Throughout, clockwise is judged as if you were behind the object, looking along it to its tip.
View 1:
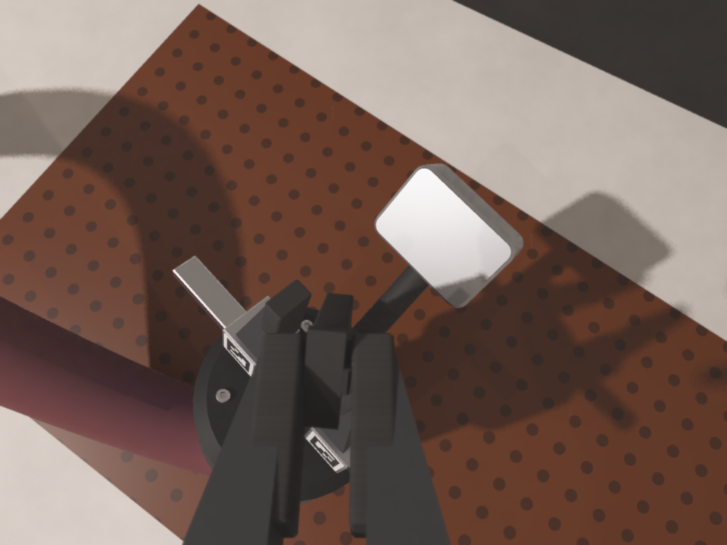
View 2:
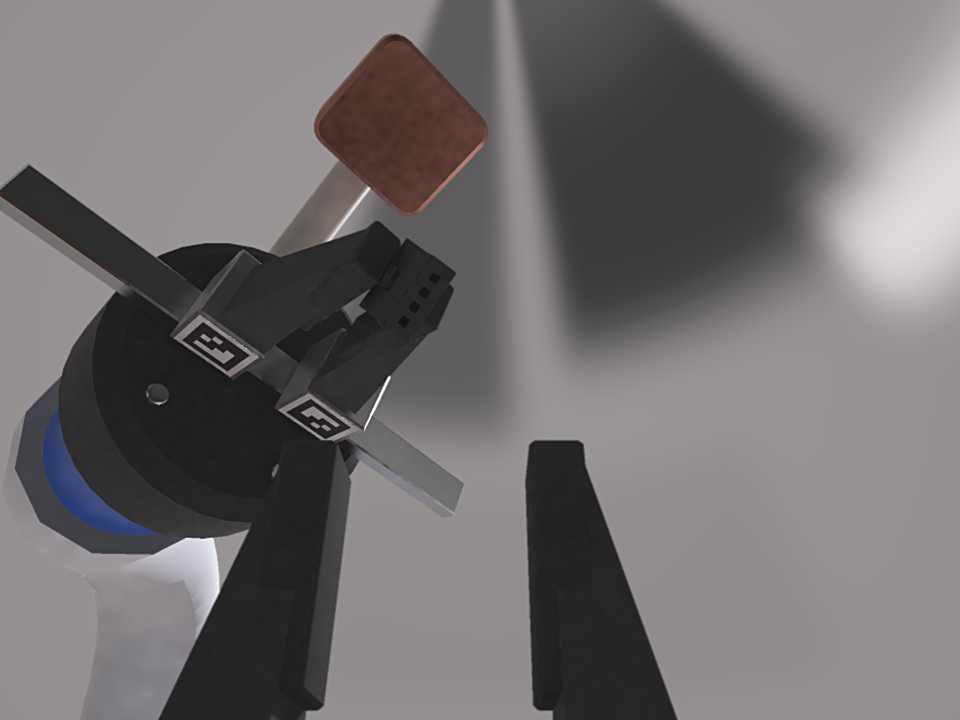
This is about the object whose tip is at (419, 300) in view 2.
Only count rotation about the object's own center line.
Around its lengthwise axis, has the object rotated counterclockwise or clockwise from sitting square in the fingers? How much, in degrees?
clockwise, 5°
